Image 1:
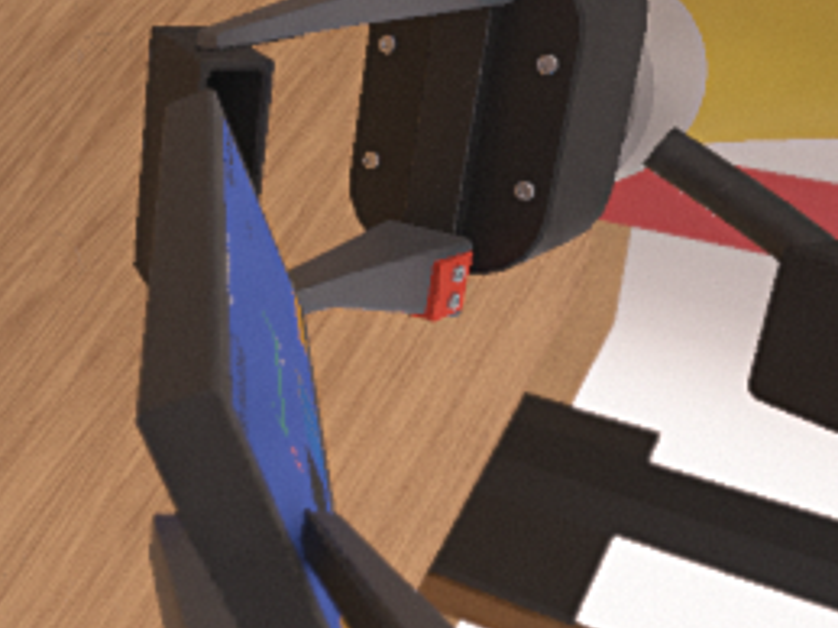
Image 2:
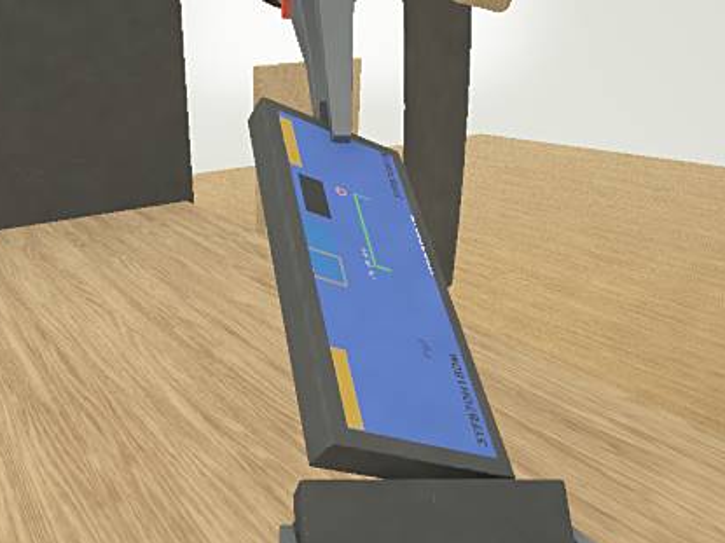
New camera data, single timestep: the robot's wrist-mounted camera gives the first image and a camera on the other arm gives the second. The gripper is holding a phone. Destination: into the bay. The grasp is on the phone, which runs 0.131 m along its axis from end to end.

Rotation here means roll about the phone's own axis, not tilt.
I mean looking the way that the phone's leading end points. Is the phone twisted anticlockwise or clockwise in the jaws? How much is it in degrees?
27° anticlockwise
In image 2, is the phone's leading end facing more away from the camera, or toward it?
toward
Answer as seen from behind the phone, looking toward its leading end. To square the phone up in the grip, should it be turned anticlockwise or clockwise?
clockwise
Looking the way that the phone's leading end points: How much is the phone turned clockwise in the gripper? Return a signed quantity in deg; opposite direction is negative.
-27
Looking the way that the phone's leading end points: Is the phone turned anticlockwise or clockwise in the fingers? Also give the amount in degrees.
27° anticlockwise
